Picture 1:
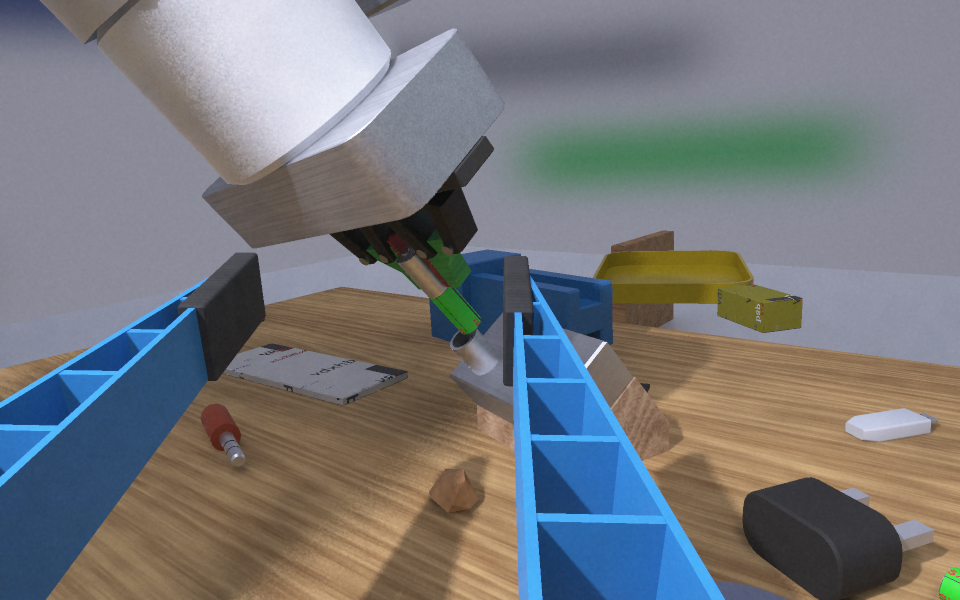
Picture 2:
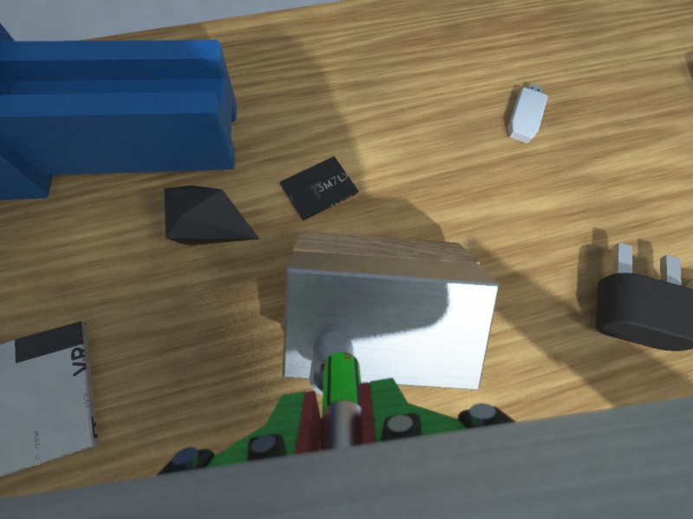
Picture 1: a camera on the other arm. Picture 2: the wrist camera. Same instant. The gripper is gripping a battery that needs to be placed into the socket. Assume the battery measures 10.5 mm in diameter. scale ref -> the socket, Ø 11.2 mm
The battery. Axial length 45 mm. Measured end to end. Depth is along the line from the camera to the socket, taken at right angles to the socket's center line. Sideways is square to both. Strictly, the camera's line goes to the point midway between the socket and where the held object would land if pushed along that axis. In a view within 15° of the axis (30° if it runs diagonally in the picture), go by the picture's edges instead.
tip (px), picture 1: (471, 325)
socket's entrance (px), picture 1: (463, 337)
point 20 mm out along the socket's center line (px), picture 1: (434, 306)
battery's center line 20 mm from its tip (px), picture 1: (443, 294)
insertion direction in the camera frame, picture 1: [0.57, 0.67, 0.48]
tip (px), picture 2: (341, 366)
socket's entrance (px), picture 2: (332, 378)
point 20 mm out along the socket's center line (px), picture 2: (329, 421)
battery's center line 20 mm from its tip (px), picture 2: (343, 410)
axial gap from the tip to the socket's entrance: 2 mm
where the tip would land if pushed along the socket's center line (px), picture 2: (341, 362)
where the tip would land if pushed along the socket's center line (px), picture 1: (474, 328)

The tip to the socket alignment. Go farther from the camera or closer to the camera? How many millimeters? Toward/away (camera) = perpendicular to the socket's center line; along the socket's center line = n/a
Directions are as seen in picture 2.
5 mm farther
